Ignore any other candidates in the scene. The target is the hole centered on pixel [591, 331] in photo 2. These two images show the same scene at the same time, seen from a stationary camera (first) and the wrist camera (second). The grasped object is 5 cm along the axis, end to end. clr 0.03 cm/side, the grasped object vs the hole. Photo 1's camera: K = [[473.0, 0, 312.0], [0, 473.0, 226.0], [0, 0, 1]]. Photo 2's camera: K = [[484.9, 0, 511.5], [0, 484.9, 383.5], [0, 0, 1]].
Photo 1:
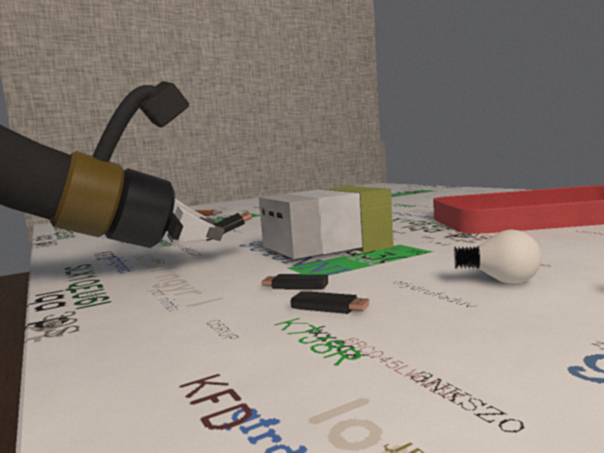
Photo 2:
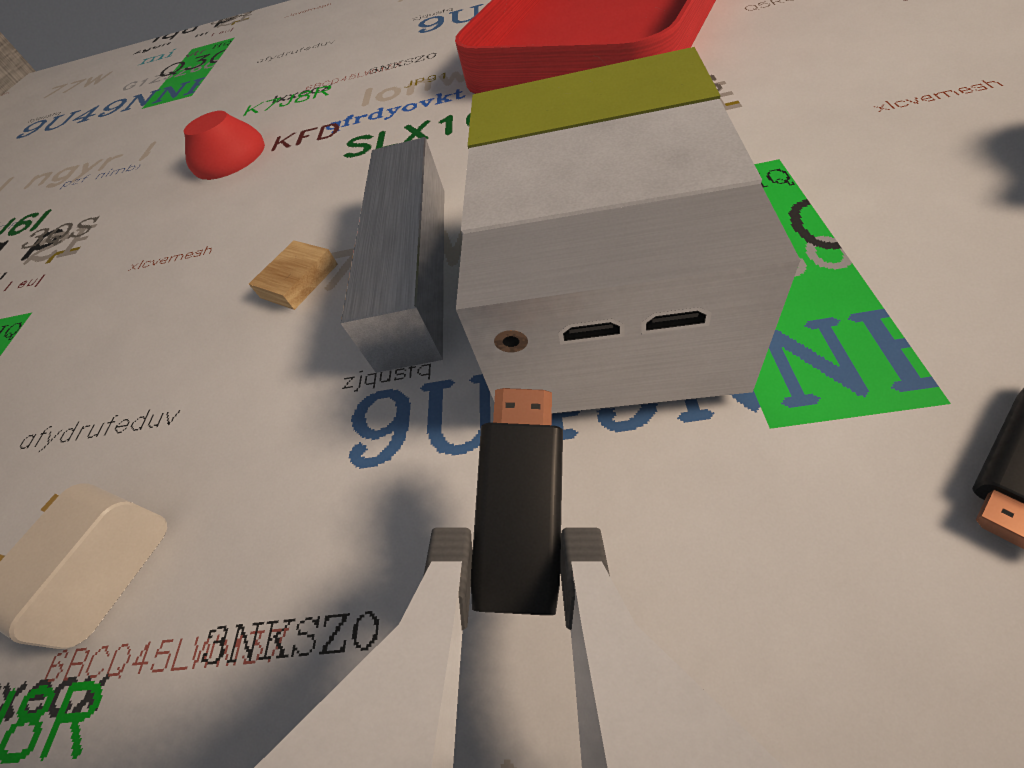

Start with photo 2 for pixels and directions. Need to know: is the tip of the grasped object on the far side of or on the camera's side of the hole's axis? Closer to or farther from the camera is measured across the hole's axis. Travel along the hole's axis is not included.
far side
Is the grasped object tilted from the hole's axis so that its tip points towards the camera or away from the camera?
towards
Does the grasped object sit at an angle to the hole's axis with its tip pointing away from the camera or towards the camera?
towards
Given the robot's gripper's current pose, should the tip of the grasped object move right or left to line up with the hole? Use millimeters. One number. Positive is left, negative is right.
-18
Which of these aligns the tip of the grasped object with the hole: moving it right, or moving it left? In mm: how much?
18 mm right
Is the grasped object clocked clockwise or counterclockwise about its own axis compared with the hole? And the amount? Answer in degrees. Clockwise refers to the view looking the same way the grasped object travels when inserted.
11° clockwise
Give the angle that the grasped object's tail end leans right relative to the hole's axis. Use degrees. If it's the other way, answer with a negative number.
-5
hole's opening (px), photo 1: (271, 213)
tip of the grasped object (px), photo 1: (249, 214)
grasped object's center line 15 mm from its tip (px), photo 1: (236, 220)
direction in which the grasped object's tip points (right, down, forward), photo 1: [0.86, -0.43, 0.26]
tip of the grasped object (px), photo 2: (523, 391)
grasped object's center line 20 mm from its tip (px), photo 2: (519, 473)
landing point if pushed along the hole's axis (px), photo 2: (522, 340)
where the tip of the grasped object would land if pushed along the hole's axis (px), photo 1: (264, 212)
